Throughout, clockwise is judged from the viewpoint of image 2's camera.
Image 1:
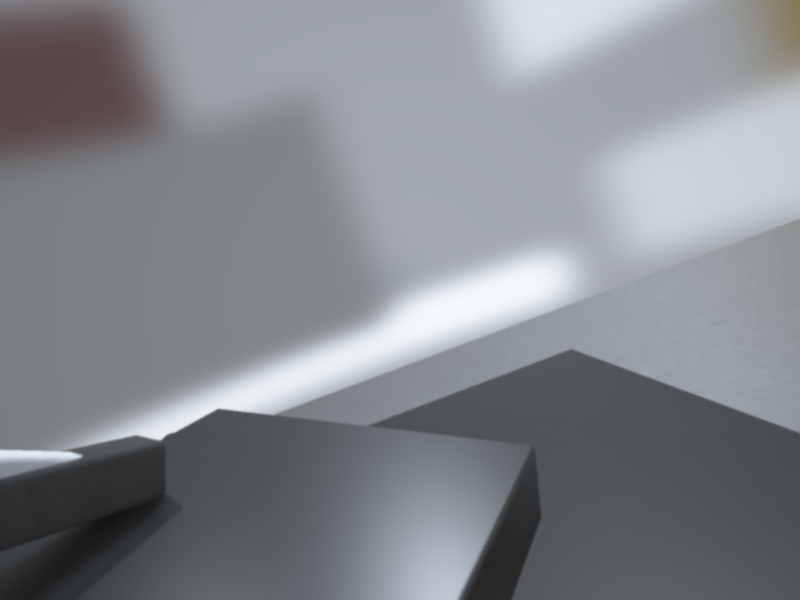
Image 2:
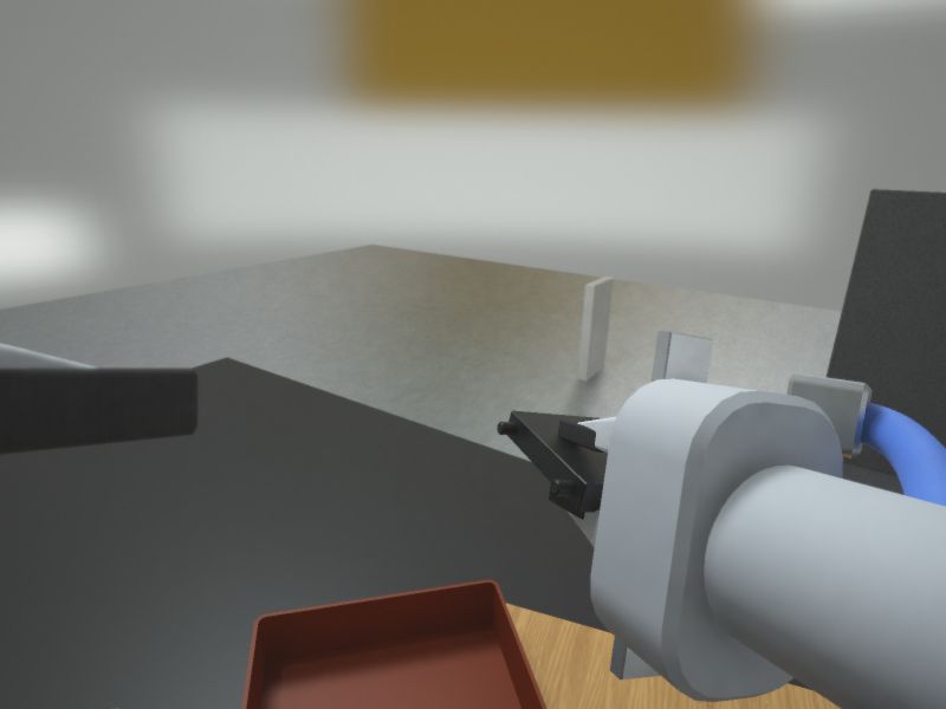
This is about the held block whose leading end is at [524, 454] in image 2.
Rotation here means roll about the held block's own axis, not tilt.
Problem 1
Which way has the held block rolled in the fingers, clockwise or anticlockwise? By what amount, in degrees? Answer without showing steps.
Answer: clockwise, 15.2°
